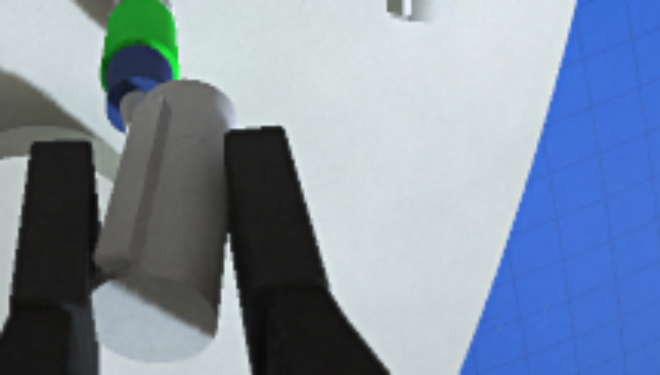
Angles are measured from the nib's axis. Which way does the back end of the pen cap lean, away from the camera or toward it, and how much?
Away from the camera, 12 degrees.

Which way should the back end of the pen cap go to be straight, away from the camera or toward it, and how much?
Toward the camera, 12 degrees.

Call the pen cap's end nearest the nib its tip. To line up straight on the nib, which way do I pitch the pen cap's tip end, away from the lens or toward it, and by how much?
Away from the lens, 12°

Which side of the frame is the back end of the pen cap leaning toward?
Left

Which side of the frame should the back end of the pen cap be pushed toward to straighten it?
Right

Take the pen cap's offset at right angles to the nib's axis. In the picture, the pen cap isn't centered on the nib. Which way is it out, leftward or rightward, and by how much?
Rightward, 7.2 mm

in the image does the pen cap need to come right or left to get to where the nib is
left

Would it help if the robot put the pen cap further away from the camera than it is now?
Yes
